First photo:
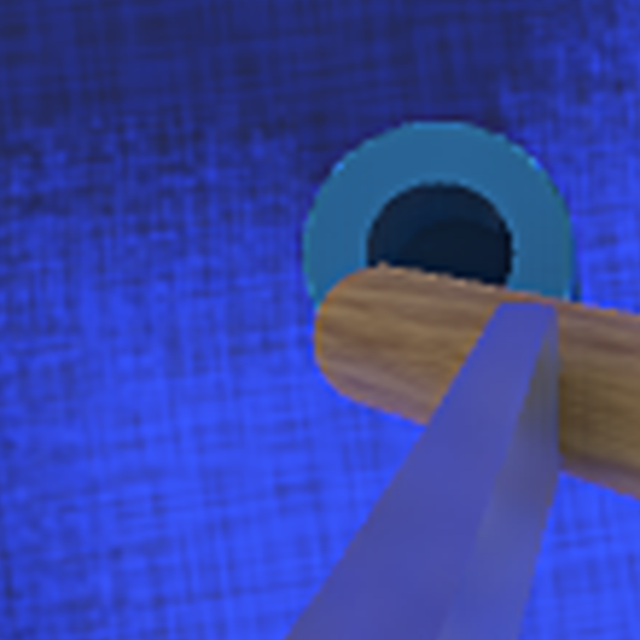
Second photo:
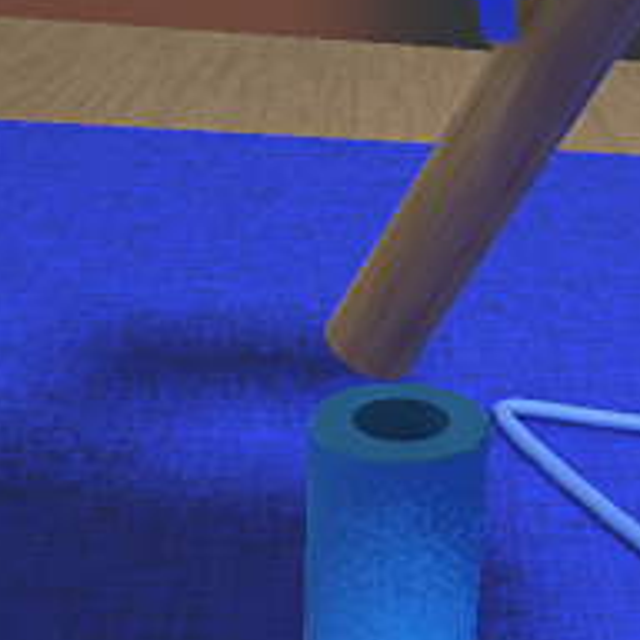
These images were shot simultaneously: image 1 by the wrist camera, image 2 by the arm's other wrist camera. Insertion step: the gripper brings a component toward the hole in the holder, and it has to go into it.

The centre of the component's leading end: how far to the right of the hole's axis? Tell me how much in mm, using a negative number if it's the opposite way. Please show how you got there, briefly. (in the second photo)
Leading end at (368, 346), hole at (401, 419)
Gap along the axis ≈ 12.9 mm
Pushed straight in, it lands at (364, 447)
Its miss has a component of 35.2 px to the left
Scale that way ≈ 8.46 px/mm
Offset = 35.2 / 8.46 = 4.2 mm
So: -4.2
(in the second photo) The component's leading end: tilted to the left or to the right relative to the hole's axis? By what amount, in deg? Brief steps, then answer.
Leading end at (368, 346)
30 mm back along its center line: (499, 141)
If it were straight, that would be at (378, 85)
The difference has a component of 121.8 px to the right
At about 9.68 px/mm, that's 121.8 / 9.68 = 12.6 mm
Its upper end leans asin(12.6 / 30) = 25° that way, so its leading end points to the left
So: left, 25°
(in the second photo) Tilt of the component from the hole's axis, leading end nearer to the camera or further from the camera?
further
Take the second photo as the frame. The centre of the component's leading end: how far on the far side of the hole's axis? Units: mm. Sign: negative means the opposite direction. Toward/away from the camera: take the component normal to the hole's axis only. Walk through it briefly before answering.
Leading end at (368, 346), hole at (401, 419)
Gap along the axis ≈ 12.9 mm
Pushed straight in, it lands at (364, 447)
Its miss has a component of 29.4 px nearer to the camera
Scale that way ≈ 3.84 px/mm
Offset = 29.4 / 3.84 = 7.7 mm
So: -7.7
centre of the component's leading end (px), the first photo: (381, 336)
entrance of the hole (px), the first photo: (440, 253)
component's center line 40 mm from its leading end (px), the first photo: (616, 399)
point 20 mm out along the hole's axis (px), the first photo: (418, 217)
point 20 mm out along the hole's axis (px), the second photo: (408, 266)
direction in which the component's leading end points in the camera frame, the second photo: [-0.54, 0.73, 0.43]
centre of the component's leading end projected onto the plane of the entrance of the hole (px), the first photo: (398, 350)
